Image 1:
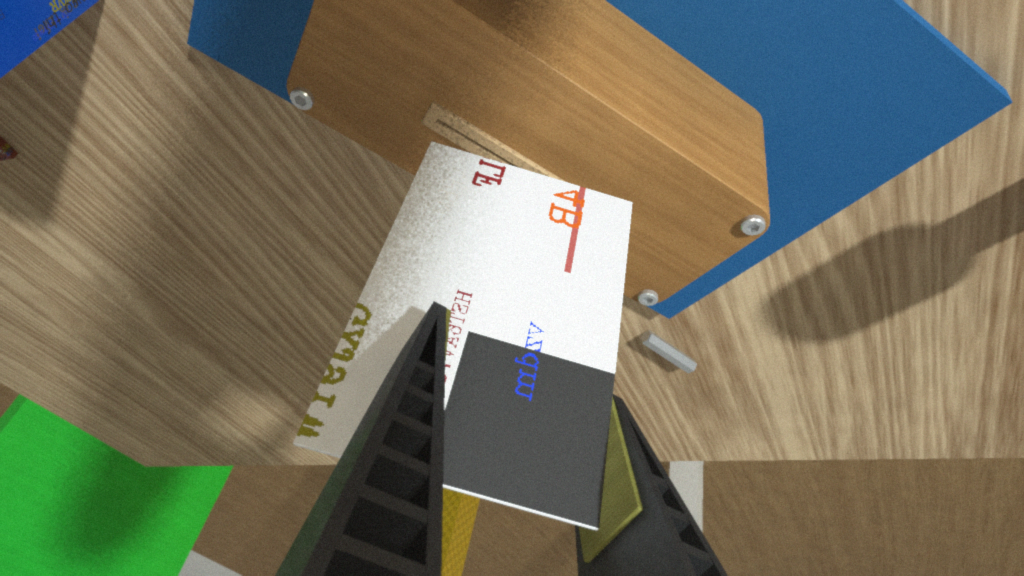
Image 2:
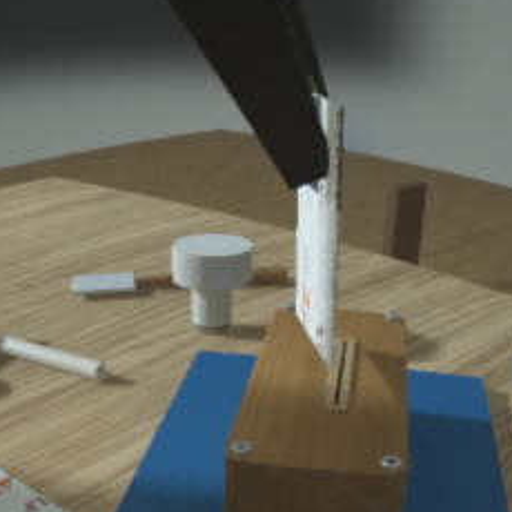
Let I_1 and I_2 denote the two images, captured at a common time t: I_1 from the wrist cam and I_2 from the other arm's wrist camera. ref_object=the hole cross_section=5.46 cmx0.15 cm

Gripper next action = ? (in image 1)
Swing the held workpiece's back end 2° away from the camera, pivoting on its tip. Roll it 18° clockwise, as seen from its back end. Shift the held workpiece 2.8 mm left and 10.2 mm away from the camera. Then slide it straight in.
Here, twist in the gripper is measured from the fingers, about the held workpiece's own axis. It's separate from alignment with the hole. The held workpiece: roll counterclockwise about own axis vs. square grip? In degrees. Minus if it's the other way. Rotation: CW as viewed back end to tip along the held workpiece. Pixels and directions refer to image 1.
+18
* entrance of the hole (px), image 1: (521, 171)
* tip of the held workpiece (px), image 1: (532, 172)
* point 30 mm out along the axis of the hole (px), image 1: (499, 248)
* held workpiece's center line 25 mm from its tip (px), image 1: (514, 239)
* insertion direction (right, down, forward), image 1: [0.20, -0.76, 0.62]
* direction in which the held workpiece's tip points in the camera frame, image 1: [0.19, -0.74, 0.65]
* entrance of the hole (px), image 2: (341, 370)
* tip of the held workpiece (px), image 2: (313, 340)
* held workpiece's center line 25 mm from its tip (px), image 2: (315, 274)
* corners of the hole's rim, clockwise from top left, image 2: (343, 341), (347, 342), (338, 403), (334, 403)
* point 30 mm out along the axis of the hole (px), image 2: (347, 291)
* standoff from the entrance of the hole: 10.8 mm
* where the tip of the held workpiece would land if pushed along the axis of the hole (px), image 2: (311, 368)
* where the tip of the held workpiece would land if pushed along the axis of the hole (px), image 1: (539, 146)
